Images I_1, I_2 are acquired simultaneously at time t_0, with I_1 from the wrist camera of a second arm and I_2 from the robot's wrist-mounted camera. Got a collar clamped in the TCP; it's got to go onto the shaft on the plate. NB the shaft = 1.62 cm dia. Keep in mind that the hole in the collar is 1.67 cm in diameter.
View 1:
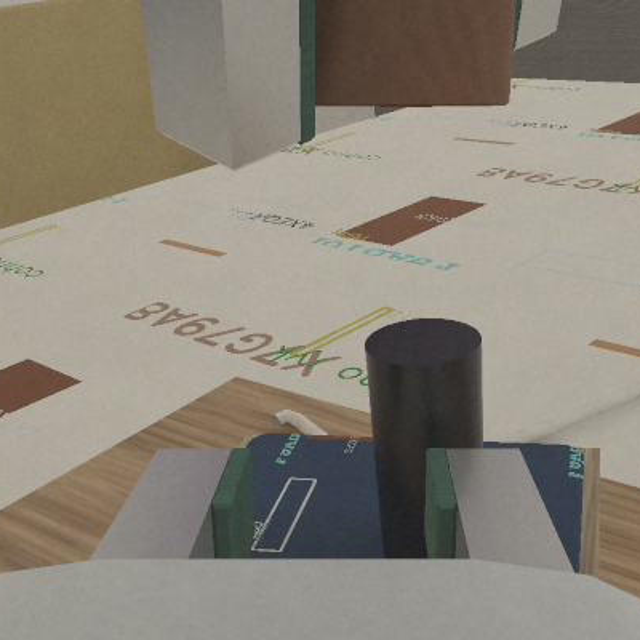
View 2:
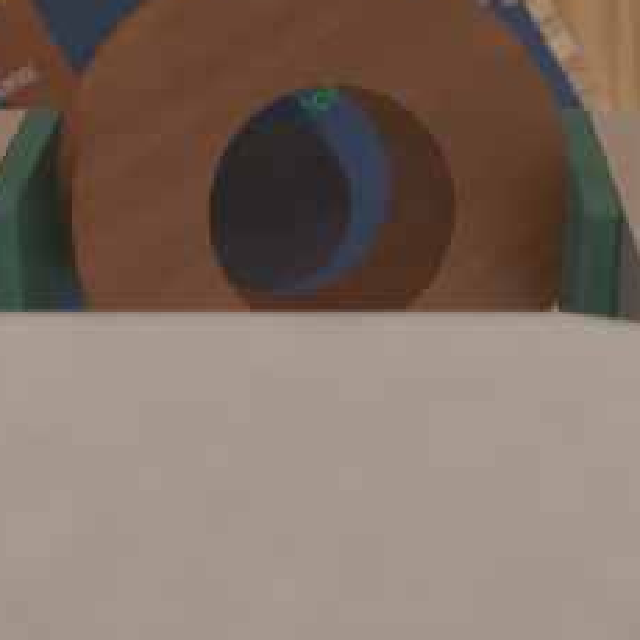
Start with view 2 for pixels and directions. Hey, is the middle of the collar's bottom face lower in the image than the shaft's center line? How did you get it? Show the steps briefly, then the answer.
Leading end at (282, 185), shaft at (265, 206)
Gap along the axis ≈ 30.3 mm
Pushed straight on, it lands at (267, 137)
Its miss has a component of 68.6 px toward the top of the picture
Scale that way ≈ 10.64 px/mm
Offset = 68.6 / 10.64 = 6.4 mm
=> No

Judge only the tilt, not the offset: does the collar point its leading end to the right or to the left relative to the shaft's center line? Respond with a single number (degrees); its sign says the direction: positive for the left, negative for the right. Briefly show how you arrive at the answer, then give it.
Leading end at (282, 185)
10 mm back along its center line: (312, 200)
If it were straight, that would be at (288, 206)
The difference has a component of 23.7 px to the right
At about 14.49 px/mm, that's 23.7 / 14.49 = 1.6 mm
Its back end leans asin(1.6 / 10) = 9° that way, so its leading end points to the left
=> 9

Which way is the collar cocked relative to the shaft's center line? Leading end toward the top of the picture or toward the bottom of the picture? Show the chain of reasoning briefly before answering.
Leading end at (282, 185)
10 mm back along its center line: (312, 200)
If it were straight, that would be at (288, 206)
The difference has a component of 5.3 px toward the top of the picture
At about 14.32 px/mm, that's 5.3 / 14.32 = 0.4 mm
Its back end leans asin(0.4 / 10) = 2° that way, so its leading end points toward the bottom of the picture
=> Down

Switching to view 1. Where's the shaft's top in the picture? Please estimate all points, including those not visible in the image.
(422, 340)

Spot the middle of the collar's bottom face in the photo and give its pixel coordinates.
(372, 103)

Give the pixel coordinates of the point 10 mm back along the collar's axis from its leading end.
(373, 13)

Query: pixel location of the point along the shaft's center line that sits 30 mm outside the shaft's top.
(410, 109)

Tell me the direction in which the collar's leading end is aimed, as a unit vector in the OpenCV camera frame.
[0.00, 0.92, 0.40]

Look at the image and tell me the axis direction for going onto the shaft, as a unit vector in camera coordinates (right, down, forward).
[0.08, 0.85, 0.53]

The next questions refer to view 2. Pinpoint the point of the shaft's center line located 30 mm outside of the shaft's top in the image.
(279, 269)

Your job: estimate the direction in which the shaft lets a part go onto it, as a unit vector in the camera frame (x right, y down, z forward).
[-0.09, -0.14, 0.99]

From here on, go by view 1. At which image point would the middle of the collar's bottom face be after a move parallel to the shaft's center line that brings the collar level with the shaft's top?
(389, 330)

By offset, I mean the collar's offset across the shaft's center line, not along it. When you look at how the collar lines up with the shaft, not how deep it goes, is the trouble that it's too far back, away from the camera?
Yes

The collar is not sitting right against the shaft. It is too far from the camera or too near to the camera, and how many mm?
Too far from the camera, by 4.5 mm.

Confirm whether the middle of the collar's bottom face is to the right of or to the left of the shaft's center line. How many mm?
Left, 4.6 mm

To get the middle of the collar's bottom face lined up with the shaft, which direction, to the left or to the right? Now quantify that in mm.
Right, 4.6 mm

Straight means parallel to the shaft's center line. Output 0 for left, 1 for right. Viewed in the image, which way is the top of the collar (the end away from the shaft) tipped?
1

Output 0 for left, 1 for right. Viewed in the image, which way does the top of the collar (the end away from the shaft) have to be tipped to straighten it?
0
